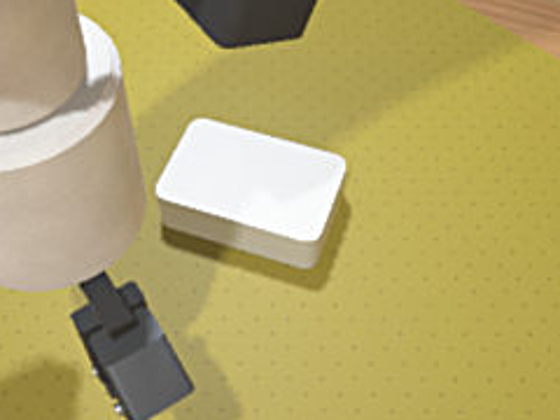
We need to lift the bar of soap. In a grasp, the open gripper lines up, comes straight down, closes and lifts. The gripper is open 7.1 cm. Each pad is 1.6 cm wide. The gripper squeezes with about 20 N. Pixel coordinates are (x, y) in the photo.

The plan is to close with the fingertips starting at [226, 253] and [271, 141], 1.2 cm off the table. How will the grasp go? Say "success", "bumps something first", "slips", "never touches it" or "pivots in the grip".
success
